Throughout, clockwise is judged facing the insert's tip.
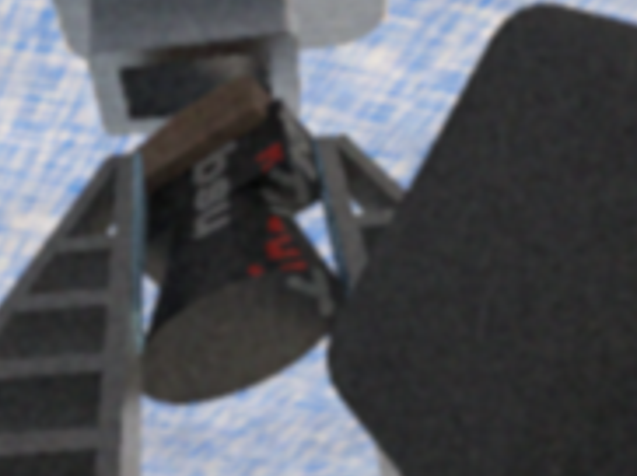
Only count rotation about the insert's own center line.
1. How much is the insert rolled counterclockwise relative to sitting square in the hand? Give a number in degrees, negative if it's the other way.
-31.5
